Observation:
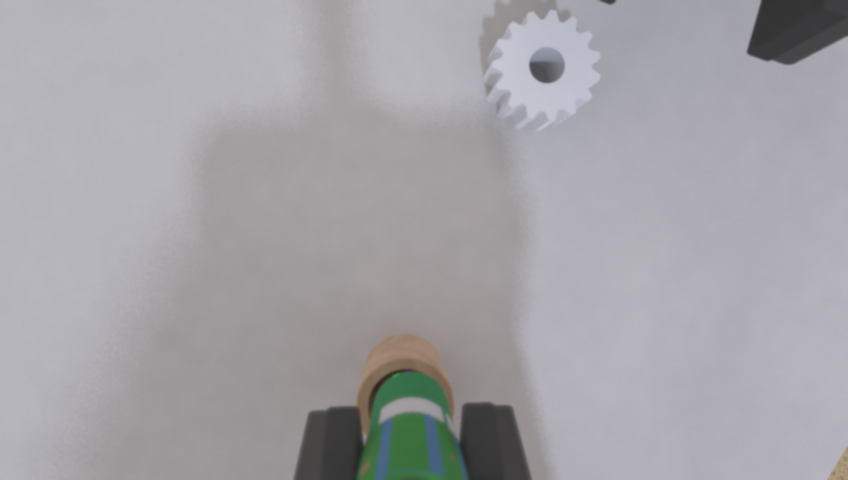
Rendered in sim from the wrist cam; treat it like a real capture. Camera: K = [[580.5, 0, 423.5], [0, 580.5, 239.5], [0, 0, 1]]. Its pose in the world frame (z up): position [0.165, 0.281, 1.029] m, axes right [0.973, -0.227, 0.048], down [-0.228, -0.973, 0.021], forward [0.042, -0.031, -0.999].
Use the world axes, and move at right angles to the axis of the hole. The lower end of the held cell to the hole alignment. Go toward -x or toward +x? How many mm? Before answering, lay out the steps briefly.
Move to the right ≈ -1.3 mm, along [0.99, -0.16, 0.00]
Move further from the camera ≈ 0.4 mm, along [-0.16, -0.99, 0.00]
x: -1.3 × 0.99 + 0.4 × -0.16 = -1.4 mm
So: -x, 1.4 mm

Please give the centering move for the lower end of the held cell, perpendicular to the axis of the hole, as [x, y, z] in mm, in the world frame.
[-1.3, -0.2, 0.0]

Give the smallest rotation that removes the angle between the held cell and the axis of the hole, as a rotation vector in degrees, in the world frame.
[2, 1, 0]

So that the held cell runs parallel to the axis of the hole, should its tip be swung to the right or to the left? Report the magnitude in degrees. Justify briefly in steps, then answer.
Tip at (411, 408)
30 mm back along its center line: (411, 450)
If it were straight, that would be at (414, 456)
The difference has a component of 2.7 px to the left
At about 5.17 px/mm, that's 2.7 / 5.17 = 0.5 mm
Its rear end leans asin(0.5 / 30) = 1° that way, so its tip points to the right
So: Left, 1°

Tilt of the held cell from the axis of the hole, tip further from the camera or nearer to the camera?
Further

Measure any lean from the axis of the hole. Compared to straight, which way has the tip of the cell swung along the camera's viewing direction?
Away from the camera
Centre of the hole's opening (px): (405, 406)
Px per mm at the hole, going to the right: 4.0
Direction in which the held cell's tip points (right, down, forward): [-0.03, 0.02, 1.00]
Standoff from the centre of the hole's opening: 3.1 mm
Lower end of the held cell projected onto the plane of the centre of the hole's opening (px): (410, 404)
